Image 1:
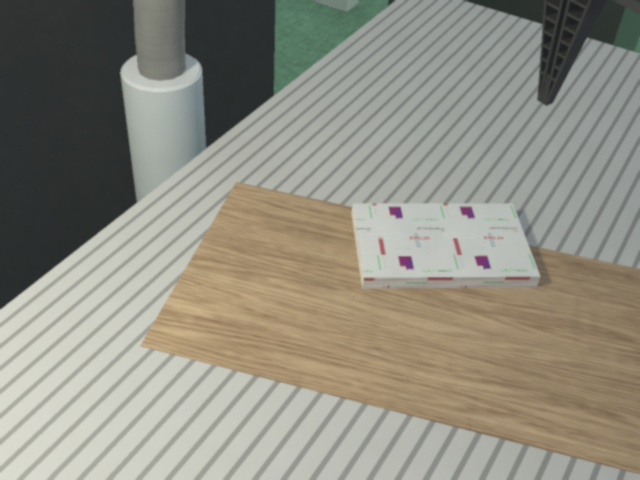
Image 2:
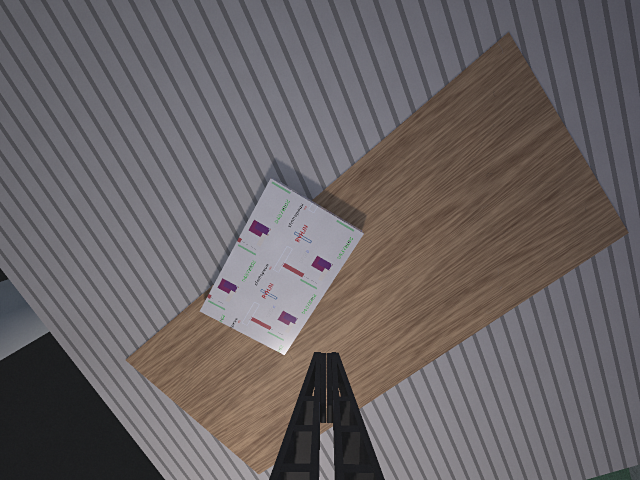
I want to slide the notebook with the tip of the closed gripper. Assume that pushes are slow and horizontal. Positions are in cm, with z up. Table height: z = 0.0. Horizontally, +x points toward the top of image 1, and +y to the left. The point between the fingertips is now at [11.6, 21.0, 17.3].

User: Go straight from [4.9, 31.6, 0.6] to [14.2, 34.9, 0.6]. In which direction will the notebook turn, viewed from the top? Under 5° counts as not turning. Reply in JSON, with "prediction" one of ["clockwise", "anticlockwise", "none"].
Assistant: {"prediction": "clockwise"}
